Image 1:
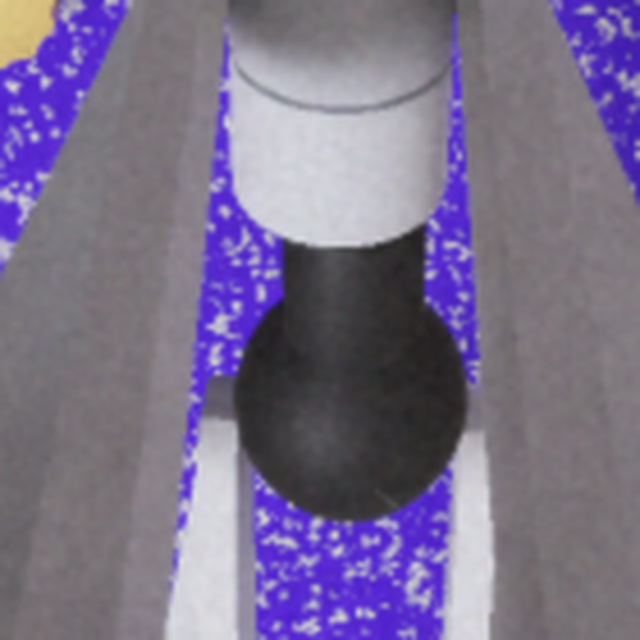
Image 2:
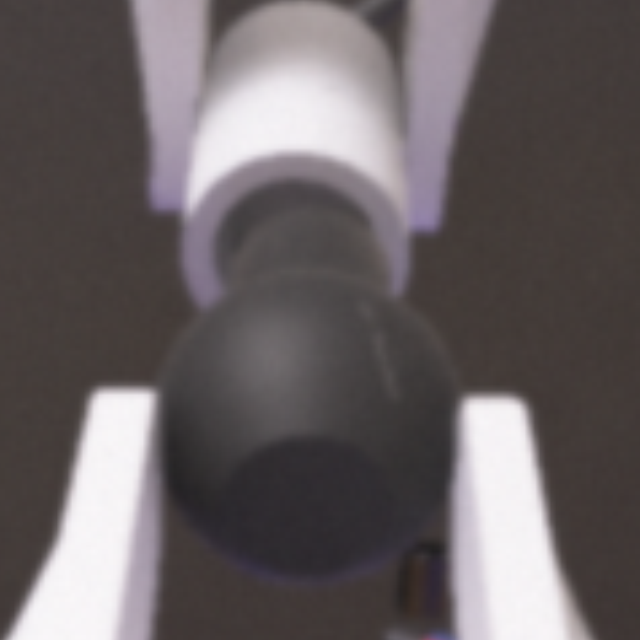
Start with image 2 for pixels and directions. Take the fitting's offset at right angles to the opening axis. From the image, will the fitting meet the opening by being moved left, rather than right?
Yes

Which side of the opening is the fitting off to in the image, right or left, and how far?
Right, 2 mm
